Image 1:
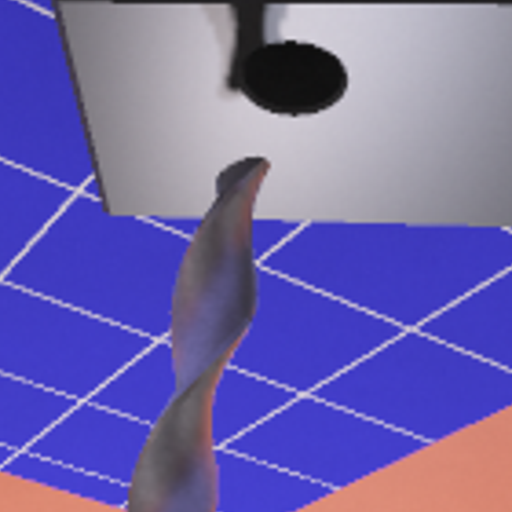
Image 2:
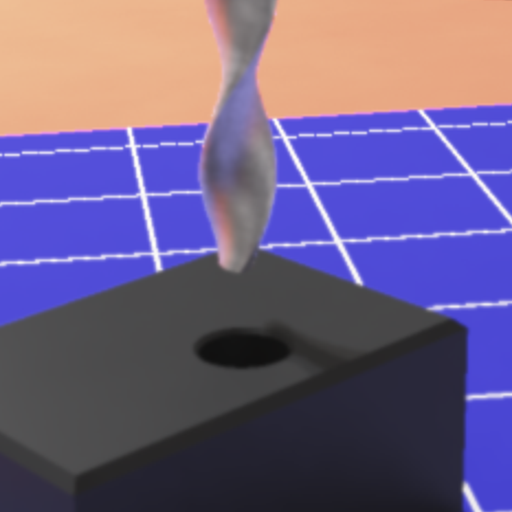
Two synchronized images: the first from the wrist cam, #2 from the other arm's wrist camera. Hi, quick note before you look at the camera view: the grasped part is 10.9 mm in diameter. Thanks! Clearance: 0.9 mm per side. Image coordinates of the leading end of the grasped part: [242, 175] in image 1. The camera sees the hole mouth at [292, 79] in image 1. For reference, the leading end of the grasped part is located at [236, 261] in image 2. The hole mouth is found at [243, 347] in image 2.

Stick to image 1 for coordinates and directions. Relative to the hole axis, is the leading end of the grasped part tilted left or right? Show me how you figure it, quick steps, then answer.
Leading end at [242, 175]
30 mm back along its center line: [197, 382]
If it were straight, that would be at [219, 379]
The difference has a component of 21.7 px left
At about 8.09 px/mm, that's 21.7 / 8.09 = 2.7 mm
Its back end leans asin(2.7 / 30) = 5° that way, so its leading end points right
=> right
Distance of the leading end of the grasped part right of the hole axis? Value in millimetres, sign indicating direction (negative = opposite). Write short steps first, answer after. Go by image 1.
Leading end at [242, 175], hole at [292, 79]
Gap along the axis ≈ 8.8 mm
Pushed straight in, it lands at [248, 119]
Its miss has a component of 39.9 px left
Scale that way ≈ 7.74 px/mm
Offset = 39.9 / 7.74 = 5.2 mm
=> -5.2
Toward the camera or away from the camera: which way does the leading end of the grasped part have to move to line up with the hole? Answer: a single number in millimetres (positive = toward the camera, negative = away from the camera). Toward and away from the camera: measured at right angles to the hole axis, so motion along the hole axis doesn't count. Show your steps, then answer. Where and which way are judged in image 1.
Image 1: leading end at [242, 175], hole at [292, 79]
Image 2: leading end at [236, 261], hole at [243, 347]
Let g be the gap along the axis, d the offset away from image 1's camera, and s the offset to the right in image 1
s ≈ -5.2 mm
In image 1 it looks 12.0 mm out along the axis: 0.77 g + 0.64 d + 0.01 s = 12.0
In image 2 it looks -0.7 mm across the axis (right is positive): -0.59 d - 0.81 s = -0.7
Solving: g = 8.7 mm, d = 8.3 mm
=> 8.3
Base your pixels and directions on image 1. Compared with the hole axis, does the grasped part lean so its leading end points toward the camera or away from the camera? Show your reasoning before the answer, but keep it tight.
If it were straight, the grasped part would be seen about 54° from end-on
It's seen about 58° from end-on
Its back end leans 58 - 54 = 4° away from the camera, so its leading end points toward the camera
=> toward
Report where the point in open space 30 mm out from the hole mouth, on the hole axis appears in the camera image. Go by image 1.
[272, 285]
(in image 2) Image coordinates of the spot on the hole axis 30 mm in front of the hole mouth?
[238, 137]
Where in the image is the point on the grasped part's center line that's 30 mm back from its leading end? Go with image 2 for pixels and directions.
[239, 49]
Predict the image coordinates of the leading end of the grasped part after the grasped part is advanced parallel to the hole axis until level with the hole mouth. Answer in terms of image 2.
[238, 319]
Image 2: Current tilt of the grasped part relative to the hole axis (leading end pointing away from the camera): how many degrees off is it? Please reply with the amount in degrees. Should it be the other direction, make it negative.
-6
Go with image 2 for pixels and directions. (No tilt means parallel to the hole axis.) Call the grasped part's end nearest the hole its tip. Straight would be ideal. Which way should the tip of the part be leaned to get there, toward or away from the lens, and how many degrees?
Away from the lens, 6°
